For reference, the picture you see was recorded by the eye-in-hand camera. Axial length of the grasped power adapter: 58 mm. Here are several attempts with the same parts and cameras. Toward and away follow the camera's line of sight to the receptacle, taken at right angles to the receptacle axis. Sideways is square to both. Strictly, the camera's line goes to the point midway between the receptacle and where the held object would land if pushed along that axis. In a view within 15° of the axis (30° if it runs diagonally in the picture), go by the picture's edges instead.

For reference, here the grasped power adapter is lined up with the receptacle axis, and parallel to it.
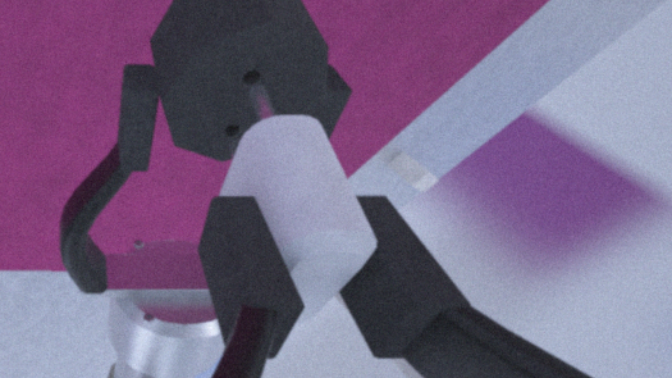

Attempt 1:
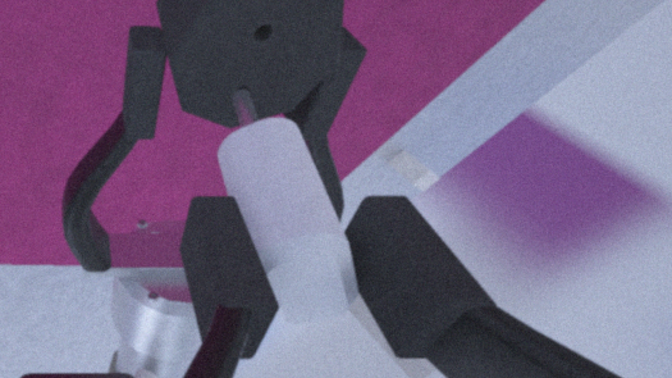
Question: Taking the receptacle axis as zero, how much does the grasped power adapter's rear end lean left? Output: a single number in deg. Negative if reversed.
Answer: 0
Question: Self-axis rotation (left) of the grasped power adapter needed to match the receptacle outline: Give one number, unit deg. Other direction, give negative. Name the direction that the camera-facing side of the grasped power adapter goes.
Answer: -32
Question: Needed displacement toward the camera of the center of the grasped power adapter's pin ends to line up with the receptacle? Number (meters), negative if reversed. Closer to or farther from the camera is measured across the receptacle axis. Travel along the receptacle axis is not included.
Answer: 0.0082
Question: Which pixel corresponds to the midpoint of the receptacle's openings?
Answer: [252, 66]
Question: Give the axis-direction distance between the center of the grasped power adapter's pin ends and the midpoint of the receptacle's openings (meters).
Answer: 0.0106 m
